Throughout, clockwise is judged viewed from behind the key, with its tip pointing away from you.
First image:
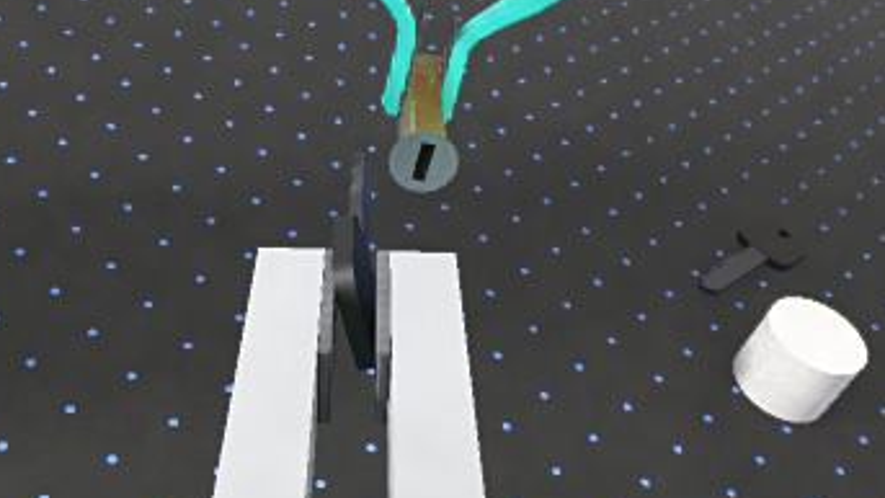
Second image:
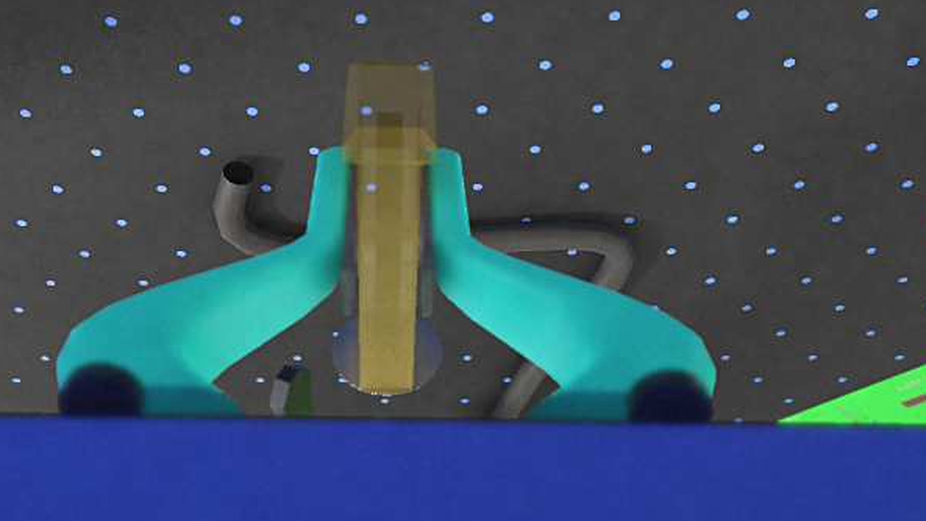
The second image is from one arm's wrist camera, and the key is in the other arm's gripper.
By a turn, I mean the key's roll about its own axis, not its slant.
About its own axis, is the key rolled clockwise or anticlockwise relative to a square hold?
anticlockwise

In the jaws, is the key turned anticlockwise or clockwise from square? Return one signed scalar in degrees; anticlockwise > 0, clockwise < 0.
14
